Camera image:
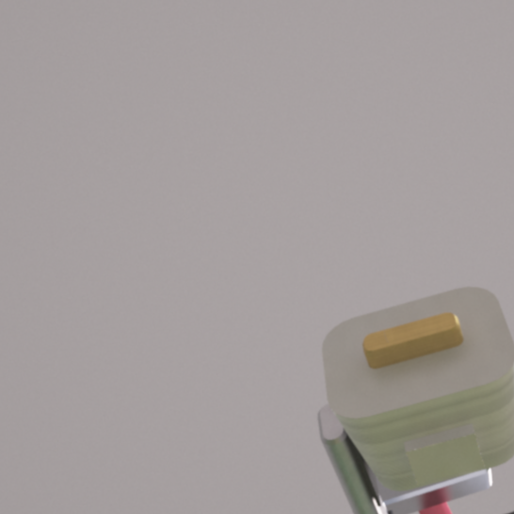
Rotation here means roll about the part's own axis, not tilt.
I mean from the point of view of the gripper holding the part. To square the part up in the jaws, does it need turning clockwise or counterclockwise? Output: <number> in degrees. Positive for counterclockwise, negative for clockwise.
-2
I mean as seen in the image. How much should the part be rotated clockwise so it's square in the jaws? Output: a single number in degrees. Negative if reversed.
-2
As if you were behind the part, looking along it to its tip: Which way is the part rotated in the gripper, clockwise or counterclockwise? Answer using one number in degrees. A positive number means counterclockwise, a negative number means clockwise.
2
